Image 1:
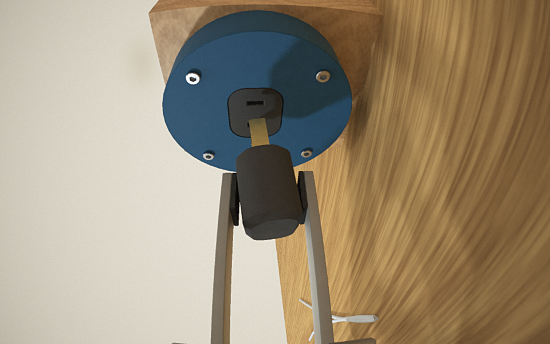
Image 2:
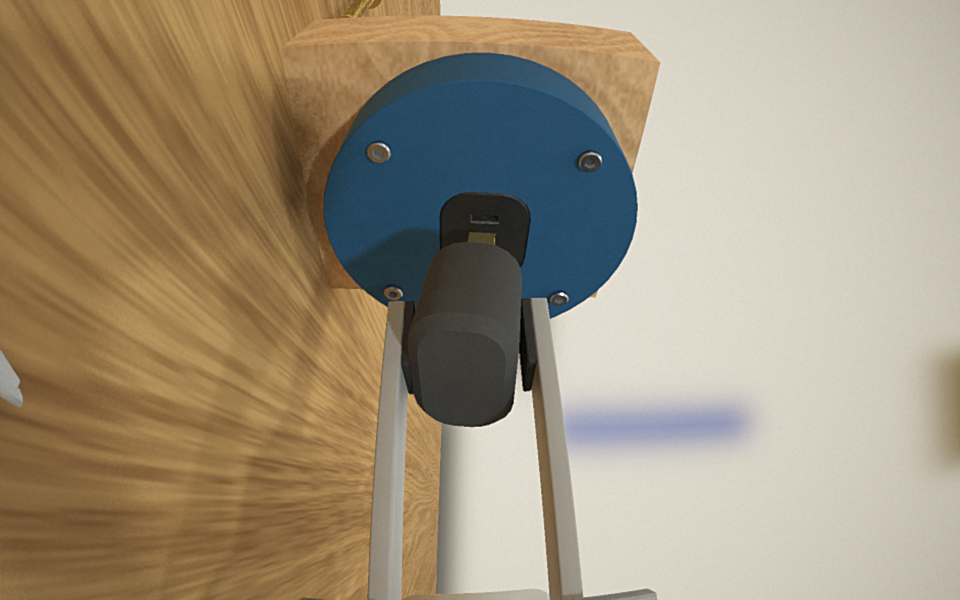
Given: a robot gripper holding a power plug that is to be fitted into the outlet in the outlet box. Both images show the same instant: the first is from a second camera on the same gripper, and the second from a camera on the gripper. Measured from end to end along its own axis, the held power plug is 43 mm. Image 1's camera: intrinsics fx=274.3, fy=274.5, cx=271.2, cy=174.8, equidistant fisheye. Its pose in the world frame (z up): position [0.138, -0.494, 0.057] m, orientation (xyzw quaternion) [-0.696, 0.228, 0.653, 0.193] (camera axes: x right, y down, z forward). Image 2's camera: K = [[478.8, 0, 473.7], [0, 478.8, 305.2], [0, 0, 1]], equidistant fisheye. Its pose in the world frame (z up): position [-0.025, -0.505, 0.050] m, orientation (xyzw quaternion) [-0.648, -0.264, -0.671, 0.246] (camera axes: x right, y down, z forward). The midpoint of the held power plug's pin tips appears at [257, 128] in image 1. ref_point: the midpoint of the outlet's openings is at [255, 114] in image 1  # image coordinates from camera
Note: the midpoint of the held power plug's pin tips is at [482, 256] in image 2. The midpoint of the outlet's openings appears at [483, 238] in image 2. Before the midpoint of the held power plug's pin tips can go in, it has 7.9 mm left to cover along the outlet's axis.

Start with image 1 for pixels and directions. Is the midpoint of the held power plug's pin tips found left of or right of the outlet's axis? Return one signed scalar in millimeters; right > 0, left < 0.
0
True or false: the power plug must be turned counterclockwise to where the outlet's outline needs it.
False
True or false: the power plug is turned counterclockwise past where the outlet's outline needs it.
True
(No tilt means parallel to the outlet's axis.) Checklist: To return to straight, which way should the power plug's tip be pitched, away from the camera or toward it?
The tip should be pitched 9° away from the camera.
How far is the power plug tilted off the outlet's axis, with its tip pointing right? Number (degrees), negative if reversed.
-5
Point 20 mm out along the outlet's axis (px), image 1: [256, 149]
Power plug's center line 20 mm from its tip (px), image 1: [263, 171]
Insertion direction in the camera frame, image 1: [-0.07, -0.82, 0.57]
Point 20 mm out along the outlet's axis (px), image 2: [484, 291]
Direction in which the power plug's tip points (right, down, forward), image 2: [0.10, -0.62, 0.78]
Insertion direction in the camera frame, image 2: [0.01, -0.74, 0.67]
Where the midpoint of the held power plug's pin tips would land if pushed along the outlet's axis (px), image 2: [482, 236]
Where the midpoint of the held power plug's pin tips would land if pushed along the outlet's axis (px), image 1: [256, 115]
